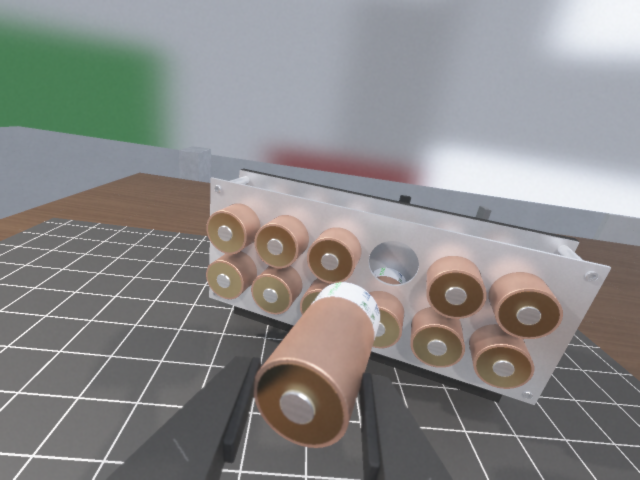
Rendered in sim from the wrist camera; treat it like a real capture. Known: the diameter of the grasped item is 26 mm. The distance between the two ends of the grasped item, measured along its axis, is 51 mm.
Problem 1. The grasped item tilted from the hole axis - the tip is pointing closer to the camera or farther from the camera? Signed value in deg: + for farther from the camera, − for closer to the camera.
4

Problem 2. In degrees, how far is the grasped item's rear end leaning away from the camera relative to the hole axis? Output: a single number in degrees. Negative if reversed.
-4

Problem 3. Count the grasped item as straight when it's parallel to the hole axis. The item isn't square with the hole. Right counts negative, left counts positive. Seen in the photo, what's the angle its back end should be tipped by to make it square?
-2°

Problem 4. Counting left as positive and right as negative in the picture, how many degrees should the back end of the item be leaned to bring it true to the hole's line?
-2°

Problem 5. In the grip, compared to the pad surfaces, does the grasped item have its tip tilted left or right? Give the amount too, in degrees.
Right, 15°

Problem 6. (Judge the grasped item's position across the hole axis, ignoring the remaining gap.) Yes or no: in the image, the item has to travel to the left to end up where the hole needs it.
No

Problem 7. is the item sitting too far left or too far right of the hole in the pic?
too far left

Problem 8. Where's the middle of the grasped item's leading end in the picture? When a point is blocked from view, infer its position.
(346, 313)

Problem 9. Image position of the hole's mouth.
(393, 263)

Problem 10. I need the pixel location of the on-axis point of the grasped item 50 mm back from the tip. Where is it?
(298, 405)

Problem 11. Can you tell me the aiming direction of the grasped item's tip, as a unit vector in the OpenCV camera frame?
[0.34, -0.25, 0.91]

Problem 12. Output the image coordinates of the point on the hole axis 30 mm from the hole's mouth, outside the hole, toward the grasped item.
(386, 289)

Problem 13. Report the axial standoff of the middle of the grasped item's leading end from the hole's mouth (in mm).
56.9 mm

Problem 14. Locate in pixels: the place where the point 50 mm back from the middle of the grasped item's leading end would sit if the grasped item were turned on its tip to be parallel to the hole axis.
(302, 418)

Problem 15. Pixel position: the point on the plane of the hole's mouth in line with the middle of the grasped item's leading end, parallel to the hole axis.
(369, 258)
